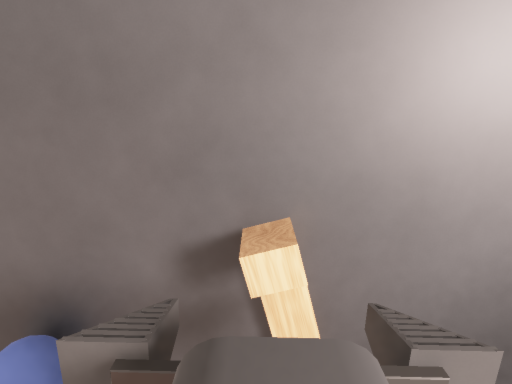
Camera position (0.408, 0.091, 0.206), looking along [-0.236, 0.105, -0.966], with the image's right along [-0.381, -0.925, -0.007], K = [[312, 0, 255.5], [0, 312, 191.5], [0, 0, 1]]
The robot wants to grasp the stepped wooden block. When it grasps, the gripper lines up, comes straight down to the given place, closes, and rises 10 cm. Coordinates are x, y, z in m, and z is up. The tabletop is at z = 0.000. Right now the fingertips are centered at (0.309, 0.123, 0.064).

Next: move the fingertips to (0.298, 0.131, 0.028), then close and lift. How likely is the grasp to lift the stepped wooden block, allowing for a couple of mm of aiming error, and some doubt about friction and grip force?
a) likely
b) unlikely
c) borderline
b
